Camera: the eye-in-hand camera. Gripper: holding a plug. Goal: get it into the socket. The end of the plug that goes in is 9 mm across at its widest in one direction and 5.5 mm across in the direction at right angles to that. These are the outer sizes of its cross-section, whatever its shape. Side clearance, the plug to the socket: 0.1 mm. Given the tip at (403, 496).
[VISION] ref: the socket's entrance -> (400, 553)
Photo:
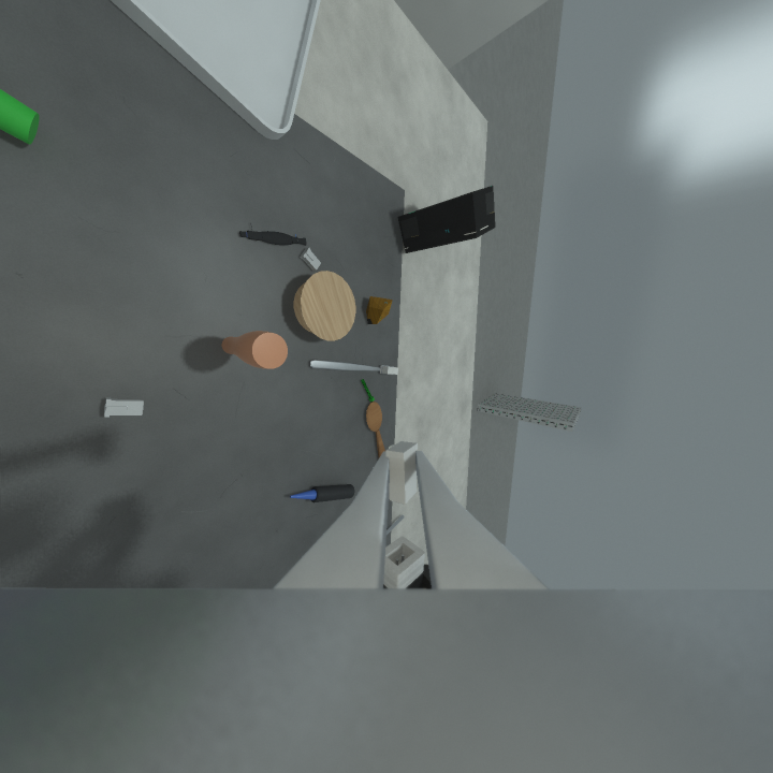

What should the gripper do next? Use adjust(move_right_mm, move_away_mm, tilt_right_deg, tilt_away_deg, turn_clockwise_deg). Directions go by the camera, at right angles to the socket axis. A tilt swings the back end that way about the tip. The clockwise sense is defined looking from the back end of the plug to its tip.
adjust(0.3, 4.6, 5, -3, 16)
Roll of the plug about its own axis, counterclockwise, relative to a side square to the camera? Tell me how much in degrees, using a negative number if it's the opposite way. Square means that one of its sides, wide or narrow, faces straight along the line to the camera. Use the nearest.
-26
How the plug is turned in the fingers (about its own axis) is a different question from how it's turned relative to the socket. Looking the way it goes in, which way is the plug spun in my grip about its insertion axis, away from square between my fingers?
Clockwise
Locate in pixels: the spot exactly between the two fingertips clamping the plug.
(402, 458)
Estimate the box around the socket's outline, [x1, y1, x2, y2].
[385, 542, 415, 565]
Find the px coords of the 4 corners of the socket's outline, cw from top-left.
(385, 555), (402, 542), (415, 551), (397, 565)
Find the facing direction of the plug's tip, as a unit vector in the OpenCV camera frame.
[0.03, 1.00, 0.08]
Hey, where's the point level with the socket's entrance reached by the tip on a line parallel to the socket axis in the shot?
(398, 564)
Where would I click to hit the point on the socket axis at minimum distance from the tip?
(405, 489)
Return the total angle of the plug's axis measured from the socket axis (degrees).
6°
